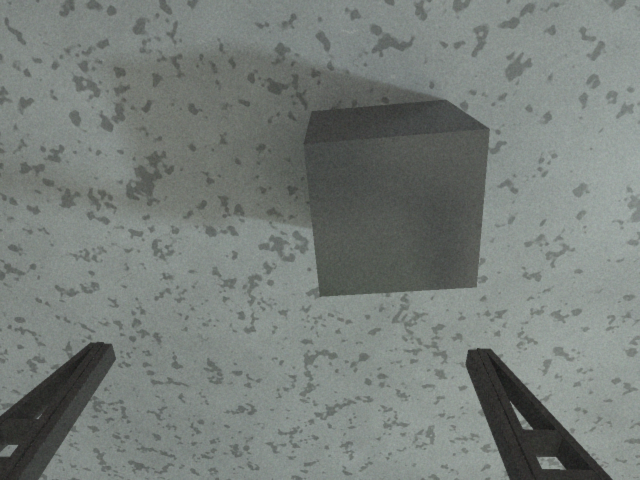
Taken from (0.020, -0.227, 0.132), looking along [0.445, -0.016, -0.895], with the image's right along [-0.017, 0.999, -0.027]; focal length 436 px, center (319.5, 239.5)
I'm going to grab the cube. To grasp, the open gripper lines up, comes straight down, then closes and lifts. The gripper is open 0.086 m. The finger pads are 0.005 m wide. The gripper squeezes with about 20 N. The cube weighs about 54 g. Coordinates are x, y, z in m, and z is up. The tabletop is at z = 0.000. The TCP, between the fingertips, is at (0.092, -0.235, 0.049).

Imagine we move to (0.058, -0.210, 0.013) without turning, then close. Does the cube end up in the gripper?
Yes
